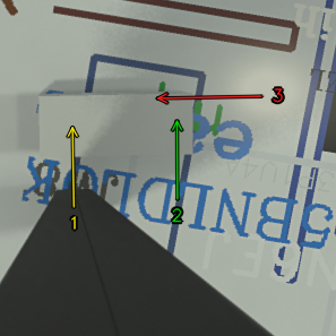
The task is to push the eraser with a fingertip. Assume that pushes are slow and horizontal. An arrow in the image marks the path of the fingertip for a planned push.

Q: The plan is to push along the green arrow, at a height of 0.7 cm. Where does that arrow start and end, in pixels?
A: From (177, 199) to (177, 121)

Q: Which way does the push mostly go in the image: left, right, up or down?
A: up

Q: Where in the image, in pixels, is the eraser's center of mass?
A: (113, 123)

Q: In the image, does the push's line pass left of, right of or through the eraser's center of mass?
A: Right of it

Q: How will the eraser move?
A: It slides, and turns counterclockwise by about 30° (seen from above).
